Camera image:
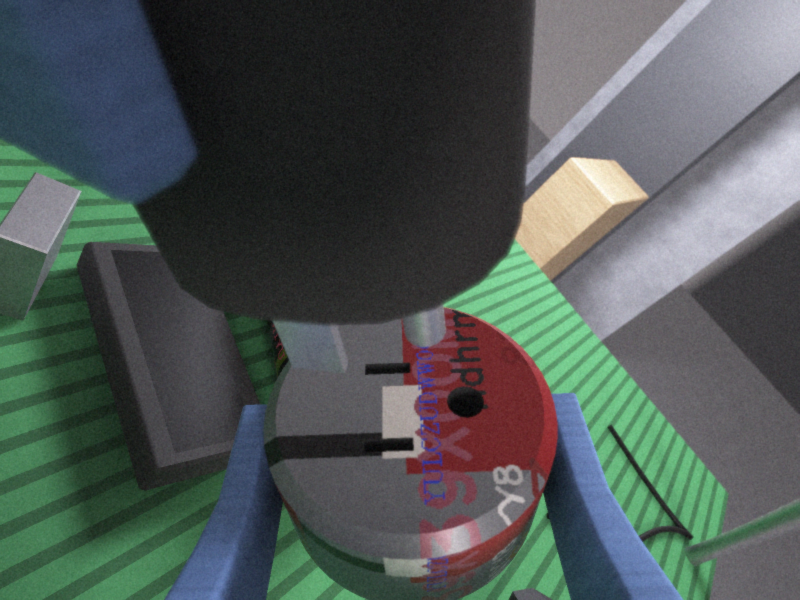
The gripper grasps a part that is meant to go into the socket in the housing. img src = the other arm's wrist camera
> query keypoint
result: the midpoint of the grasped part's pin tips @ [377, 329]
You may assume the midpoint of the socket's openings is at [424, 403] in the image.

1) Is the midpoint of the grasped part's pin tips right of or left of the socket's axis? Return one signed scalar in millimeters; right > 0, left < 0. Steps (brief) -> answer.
Leading end at [377, 329], socket at [424, 403]
Gap along the axis ≈ 16.6 mm
Pushed straight in, it lands at [384, 406]
Its miss has a component of 39.3 px left
Scale that way ≈ 7.06 px/mm
Offset = 39.3 / 7.06 = 5.6 mm
So: -5.6

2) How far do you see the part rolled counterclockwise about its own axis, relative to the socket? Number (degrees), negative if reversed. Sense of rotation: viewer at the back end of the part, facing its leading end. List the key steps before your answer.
Across its leading end, its midline runs from [313, 323] to [445, 335]
Matched to the socket, that would run from [310, 335] to [445, 322]
So it's rolled about 14° clockwise
So: -14

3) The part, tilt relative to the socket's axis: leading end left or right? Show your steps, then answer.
Leading end at [377, 329]
30 mm back along its center line: [323, 87]
If it were straight, that would be at [354, 84]
The difference has a component of 31.0 px left
At about 12.37 px/mm, that's 31.0 / 12.37 = 2.5 mm
Its back end leans asin(2.5 / 30) = 5° that way, so its leading end points right
So: right
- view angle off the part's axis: 42 degrees
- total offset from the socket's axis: 5.6 mm
